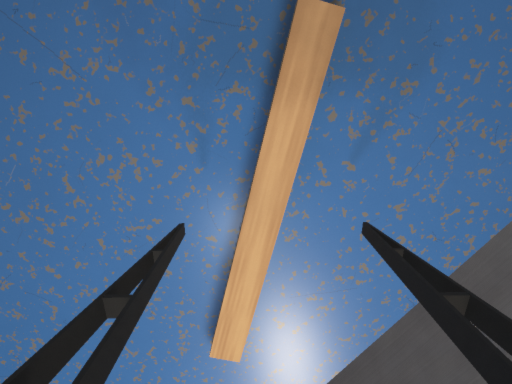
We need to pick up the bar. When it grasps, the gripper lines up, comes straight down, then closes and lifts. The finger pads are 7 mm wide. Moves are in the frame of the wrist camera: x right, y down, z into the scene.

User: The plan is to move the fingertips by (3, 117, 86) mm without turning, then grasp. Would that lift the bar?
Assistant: No.

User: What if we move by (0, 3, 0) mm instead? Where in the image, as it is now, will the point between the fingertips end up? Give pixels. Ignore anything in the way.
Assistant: (273, 233)

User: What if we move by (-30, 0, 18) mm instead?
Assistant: (223, 224)

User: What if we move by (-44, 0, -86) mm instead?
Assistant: (93, 285)
